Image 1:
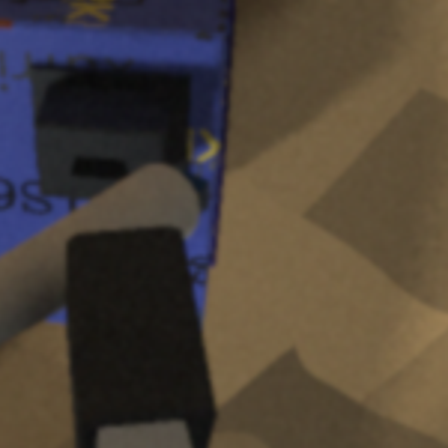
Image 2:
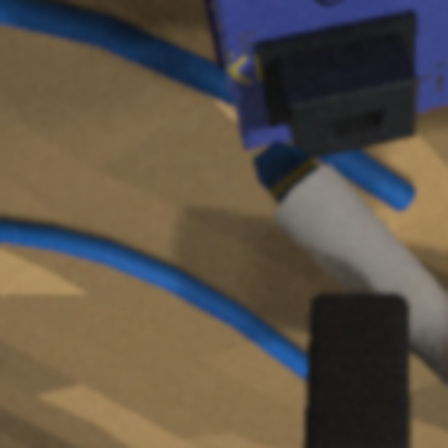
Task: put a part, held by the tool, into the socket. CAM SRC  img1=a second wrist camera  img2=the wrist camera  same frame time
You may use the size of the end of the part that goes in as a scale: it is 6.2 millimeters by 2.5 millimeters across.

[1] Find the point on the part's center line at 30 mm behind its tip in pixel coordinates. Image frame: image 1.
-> [11, 294]
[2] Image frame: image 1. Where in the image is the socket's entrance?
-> [100, 168]
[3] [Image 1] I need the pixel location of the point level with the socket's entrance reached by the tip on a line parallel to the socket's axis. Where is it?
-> [199, 175]
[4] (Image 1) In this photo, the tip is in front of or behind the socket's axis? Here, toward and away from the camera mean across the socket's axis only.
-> in front
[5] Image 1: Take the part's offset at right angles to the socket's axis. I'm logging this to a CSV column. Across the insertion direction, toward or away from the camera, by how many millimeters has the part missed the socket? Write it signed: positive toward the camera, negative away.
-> 1.3
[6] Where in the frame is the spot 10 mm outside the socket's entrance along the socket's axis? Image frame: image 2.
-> [379, 194]
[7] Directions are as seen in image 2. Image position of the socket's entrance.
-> [356, 123]
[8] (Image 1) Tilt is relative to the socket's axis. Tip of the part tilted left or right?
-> Right
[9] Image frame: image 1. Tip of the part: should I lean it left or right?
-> Left.
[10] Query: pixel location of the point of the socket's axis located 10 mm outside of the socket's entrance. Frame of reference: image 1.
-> [85, 230]
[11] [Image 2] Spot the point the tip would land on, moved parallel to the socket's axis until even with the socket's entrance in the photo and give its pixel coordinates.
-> [262, 145]
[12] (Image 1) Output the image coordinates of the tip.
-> [198, 181]
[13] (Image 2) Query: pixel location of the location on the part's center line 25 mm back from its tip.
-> [419, 313]
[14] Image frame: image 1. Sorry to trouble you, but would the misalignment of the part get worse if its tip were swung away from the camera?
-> Yes
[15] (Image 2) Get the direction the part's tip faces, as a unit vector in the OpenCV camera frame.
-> [-0.69, -0.69, 0.23]
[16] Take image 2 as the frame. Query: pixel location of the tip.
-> [263, 151]
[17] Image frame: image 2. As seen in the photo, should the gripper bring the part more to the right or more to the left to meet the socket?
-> It should bring it more to the right.
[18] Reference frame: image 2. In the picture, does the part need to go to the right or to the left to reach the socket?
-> It needs to go to the right.
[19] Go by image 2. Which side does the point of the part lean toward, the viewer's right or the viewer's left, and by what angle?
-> The viewer's left, 27°
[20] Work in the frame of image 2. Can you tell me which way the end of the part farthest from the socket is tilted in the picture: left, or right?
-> Right
